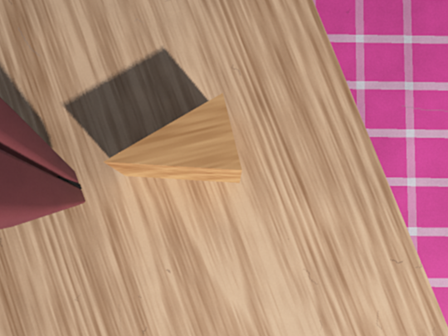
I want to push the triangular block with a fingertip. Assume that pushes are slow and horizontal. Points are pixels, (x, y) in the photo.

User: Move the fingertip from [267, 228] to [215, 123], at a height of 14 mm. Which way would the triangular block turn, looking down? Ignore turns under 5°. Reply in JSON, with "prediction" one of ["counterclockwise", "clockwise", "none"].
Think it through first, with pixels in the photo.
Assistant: In the photo, it goes mostly up.
The center of mass is at [193, 151].
The push's line passes right of the center of mass.
Pushing up, right of the center of mass, turns it counterclockwise.
Answer: {"prediction": "counterclockwise"}
